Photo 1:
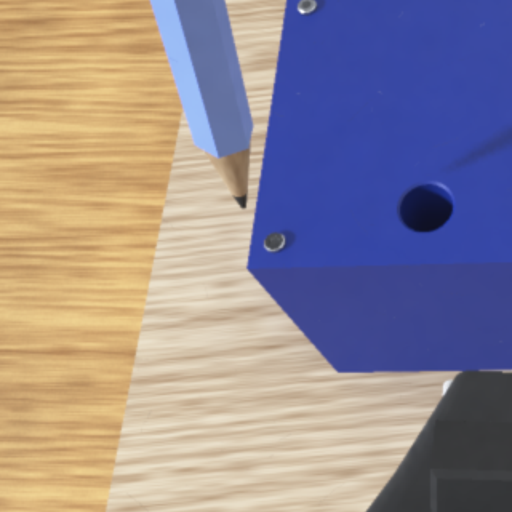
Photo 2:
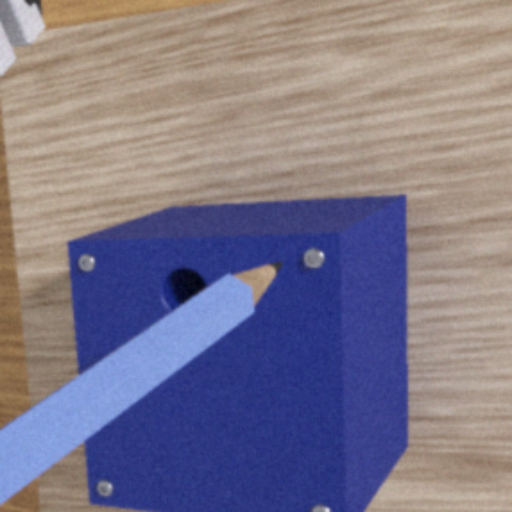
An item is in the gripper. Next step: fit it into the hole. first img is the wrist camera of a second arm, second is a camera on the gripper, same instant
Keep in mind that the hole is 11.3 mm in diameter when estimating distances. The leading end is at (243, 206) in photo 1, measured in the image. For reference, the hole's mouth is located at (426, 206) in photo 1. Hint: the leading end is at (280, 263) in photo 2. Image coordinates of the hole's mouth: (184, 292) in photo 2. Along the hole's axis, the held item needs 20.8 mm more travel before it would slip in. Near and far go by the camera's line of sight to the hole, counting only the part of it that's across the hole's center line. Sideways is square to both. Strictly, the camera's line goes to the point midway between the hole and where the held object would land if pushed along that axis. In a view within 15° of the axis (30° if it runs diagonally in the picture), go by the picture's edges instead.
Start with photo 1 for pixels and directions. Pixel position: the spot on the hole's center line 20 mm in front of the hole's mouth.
(405, 157)
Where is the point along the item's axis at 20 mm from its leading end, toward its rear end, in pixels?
(224, 135)
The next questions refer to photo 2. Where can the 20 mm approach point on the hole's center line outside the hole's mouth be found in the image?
(150, 309)
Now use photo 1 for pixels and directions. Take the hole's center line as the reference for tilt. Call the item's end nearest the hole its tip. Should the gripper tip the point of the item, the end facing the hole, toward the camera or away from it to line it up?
Away from it
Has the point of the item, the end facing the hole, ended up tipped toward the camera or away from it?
Toward the camera
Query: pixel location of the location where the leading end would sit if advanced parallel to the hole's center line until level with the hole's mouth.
(280, 254)
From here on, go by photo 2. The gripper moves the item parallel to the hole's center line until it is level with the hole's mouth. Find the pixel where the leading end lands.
(309, 247)
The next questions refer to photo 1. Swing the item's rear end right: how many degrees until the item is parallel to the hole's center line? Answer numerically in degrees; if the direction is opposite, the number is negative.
-13
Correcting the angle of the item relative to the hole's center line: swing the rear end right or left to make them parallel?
left
